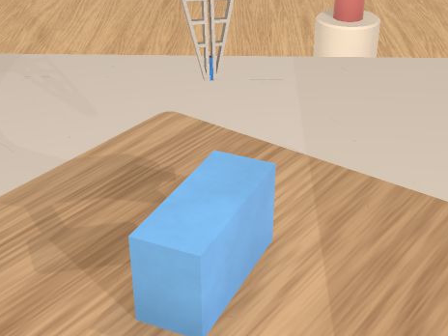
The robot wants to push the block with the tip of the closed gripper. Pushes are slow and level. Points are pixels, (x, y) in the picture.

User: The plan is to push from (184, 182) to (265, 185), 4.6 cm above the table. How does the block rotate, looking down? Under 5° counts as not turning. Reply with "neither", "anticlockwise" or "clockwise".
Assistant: clockwise
